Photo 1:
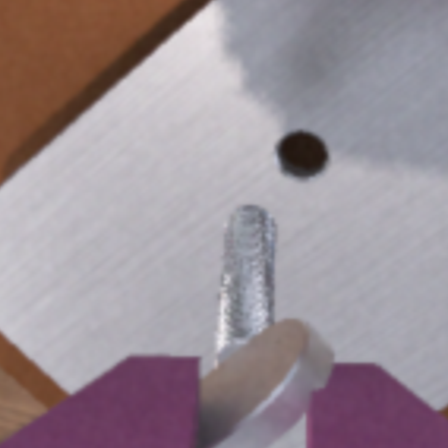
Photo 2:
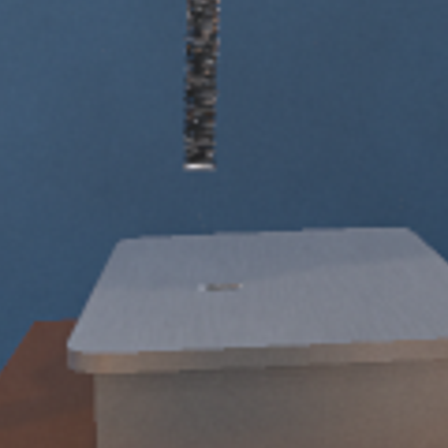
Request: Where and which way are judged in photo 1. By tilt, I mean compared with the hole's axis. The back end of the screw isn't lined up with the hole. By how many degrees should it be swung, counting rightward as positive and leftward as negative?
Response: -7.6°

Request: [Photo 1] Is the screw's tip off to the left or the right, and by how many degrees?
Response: The left, 7.6°

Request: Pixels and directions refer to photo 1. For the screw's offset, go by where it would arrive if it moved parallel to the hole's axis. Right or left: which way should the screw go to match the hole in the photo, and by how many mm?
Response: Right, 2.7 mm

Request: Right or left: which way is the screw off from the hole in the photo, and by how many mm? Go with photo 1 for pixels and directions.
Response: Left, 2.7 mm

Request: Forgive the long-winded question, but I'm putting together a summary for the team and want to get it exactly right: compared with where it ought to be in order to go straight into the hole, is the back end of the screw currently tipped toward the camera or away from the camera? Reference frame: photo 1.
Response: Toward

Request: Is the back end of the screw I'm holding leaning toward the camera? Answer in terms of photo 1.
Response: Yes.
